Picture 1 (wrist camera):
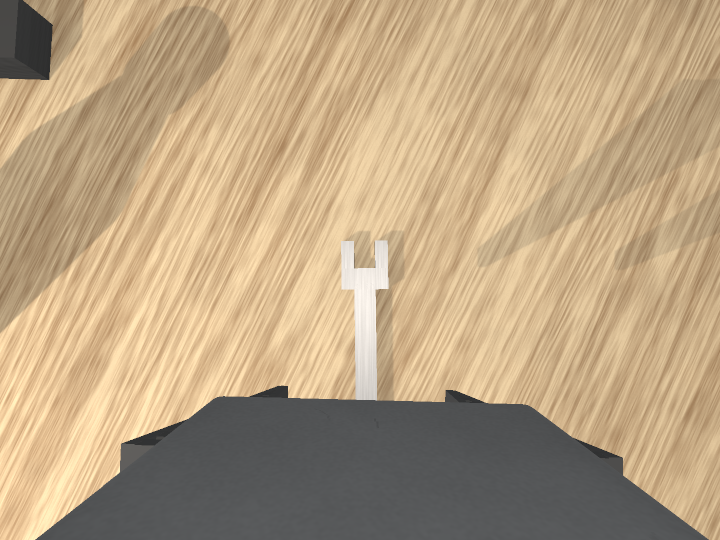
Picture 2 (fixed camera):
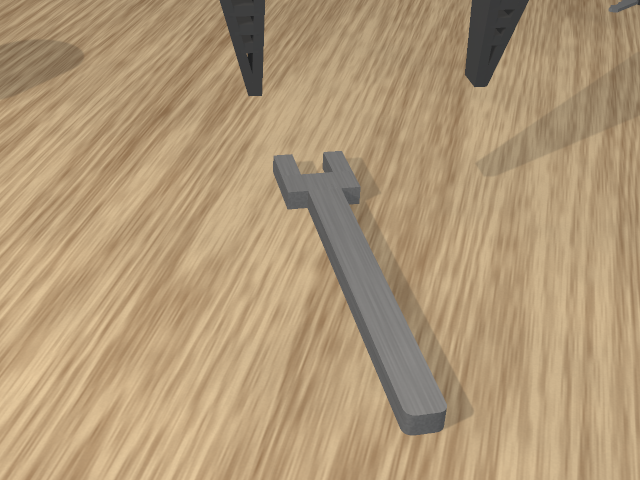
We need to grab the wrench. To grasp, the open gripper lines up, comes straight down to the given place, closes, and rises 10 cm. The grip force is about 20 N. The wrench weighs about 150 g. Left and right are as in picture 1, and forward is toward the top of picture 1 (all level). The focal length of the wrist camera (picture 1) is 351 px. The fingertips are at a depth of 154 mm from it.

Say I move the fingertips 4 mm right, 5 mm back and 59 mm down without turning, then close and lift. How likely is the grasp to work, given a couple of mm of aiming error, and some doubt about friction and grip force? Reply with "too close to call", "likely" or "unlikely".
unlikely
